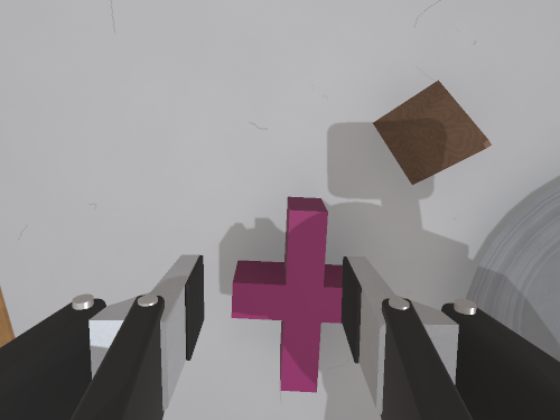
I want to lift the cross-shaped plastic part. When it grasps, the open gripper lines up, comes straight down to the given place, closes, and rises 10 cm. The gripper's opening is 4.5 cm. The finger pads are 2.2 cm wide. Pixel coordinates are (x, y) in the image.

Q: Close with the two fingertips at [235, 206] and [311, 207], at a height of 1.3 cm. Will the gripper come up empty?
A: Yes
